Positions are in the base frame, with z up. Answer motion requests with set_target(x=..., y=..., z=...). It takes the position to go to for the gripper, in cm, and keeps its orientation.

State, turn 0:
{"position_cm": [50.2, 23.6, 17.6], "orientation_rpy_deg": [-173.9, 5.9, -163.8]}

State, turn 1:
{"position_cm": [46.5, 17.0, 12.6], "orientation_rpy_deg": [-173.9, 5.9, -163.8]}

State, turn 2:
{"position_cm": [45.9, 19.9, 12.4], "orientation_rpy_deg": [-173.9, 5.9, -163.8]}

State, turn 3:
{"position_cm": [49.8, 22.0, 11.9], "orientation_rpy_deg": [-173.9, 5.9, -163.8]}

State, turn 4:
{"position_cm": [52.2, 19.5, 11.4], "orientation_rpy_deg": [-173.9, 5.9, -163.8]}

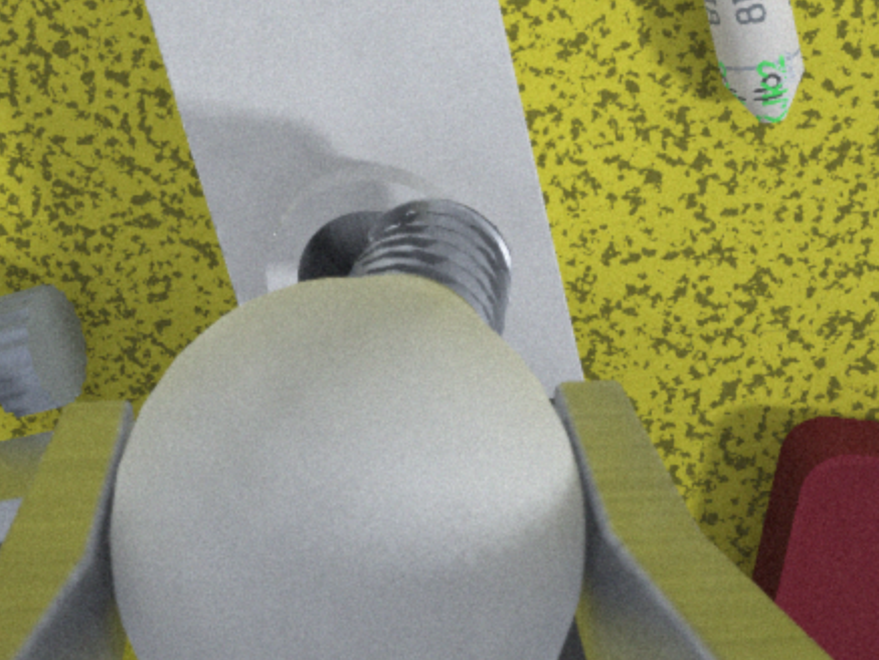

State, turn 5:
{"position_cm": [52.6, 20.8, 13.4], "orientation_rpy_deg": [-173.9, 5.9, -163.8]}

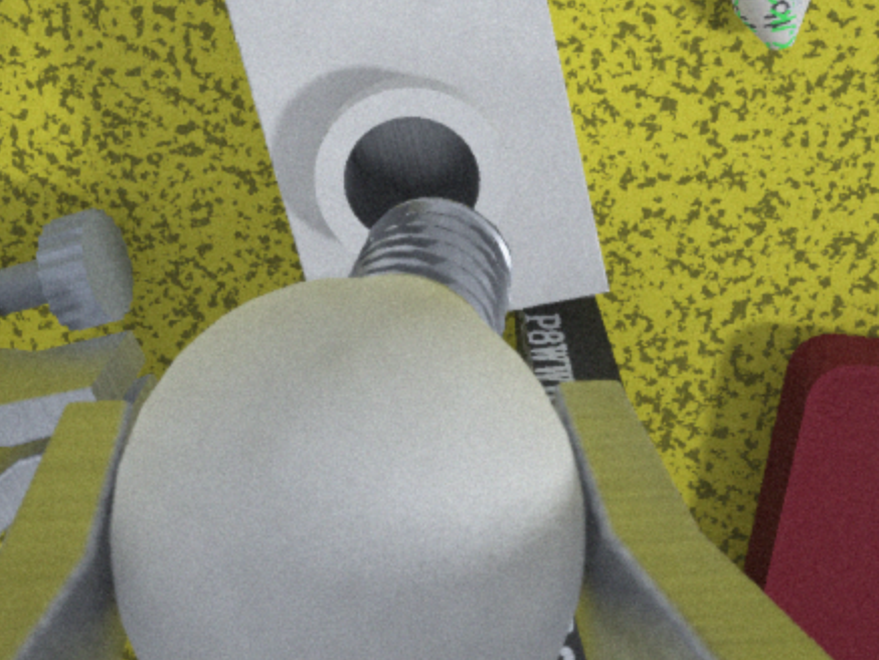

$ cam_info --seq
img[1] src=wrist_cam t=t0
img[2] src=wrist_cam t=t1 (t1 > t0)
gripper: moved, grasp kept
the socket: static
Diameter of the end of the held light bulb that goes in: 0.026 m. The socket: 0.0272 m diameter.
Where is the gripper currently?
[52.6, 20.8, 13.4]
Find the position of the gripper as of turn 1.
[46.5, 17.0, 12.6]
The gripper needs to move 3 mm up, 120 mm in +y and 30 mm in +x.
set_target(x=55.6, y=32.8, z=13.7)
